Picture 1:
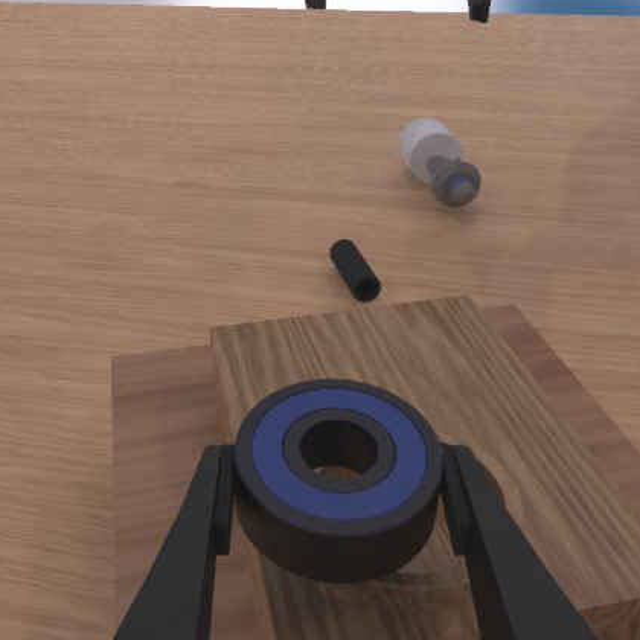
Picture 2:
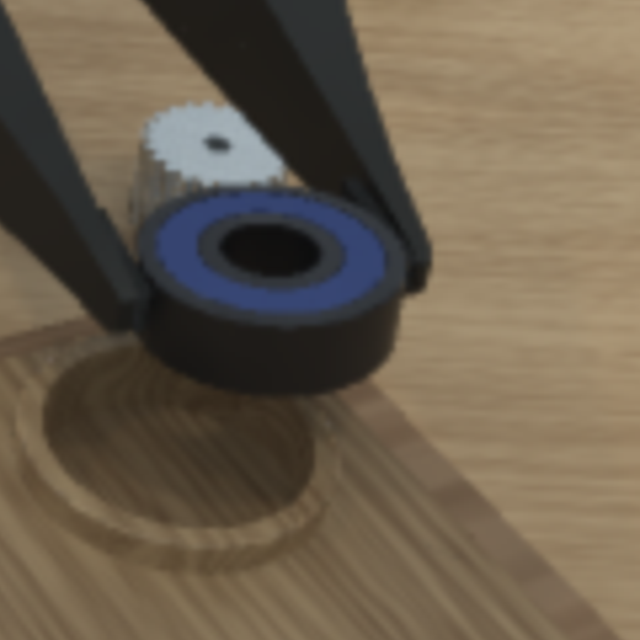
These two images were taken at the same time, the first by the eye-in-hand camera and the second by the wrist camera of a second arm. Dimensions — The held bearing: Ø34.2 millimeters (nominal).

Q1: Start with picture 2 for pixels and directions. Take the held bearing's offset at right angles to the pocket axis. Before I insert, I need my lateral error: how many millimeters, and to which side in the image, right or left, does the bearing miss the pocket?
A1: 7.1 mm, right

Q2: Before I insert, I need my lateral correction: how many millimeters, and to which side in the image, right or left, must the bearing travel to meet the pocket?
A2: 7.1 mm, left

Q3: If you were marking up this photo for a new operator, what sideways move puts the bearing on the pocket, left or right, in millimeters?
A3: Left, 7.1 mm

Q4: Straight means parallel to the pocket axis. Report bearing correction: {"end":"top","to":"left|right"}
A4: {"end":"top","to":"right"}

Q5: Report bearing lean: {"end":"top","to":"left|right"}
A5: {"end":"top","to":"left"}

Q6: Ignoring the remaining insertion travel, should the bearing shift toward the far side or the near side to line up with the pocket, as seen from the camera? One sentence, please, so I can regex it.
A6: It should shift toward the near side.

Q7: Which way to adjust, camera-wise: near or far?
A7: Near.

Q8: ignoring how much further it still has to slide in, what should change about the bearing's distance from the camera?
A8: make it closer

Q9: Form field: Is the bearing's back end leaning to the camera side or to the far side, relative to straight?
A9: The back end leans 4° to the far side.

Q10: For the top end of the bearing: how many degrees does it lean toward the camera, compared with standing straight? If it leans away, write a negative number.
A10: -4°

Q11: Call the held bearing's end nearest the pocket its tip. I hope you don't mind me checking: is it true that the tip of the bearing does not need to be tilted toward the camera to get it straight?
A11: Yes
